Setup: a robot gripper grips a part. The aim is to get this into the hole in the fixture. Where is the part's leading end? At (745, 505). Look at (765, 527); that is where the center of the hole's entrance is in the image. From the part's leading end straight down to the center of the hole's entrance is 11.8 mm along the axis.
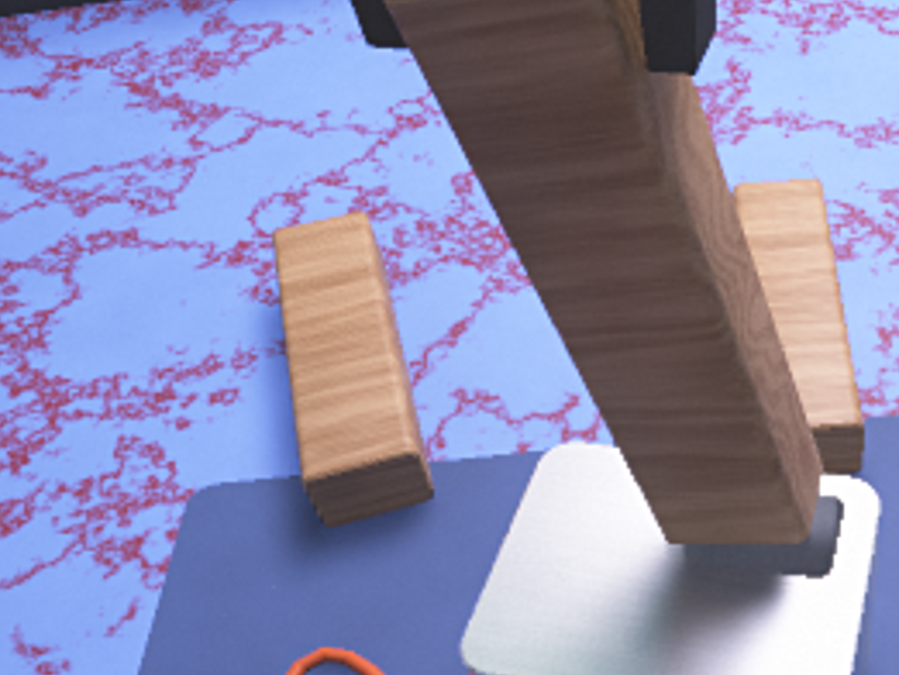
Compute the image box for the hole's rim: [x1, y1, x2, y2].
[679, 478, 847, 581]
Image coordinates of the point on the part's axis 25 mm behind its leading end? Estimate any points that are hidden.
(715, 435)
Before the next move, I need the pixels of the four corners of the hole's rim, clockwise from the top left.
(705, 478), (847, 497), (830, 581), (679, 559)
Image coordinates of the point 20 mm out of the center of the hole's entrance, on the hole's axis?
(762, 476)
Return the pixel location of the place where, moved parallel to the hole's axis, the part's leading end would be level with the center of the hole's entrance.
(747, 534)
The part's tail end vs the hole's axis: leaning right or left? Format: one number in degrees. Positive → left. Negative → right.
13
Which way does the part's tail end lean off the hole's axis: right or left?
left
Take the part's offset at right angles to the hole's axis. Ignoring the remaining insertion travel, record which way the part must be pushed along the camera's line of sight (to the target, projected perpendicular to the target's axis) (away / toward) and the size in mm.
Away, 1.8 mm
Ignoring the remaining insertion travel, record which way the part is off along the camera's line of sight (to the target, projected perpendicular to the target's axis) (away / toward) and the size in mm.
Toward, 1.8 mm
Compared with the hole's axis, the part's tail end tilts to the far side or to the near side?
far side
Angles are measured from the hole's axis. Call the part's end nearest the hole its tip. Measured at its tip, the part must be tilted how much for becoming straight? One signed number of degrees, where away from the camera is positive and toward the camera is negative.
+3°
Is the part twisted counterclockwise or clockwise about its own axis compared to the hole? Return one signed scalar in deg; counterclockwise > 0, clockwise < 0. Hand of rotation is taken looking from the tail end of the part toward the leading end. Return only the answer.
0
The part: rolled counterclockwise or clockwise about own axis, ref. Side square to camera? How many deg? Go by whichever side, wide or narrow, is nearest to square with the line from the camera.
29° clockwise
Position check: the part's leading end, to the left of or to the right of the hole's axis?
left
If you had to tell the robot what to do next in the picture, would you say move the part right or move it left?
I'd say move it right.
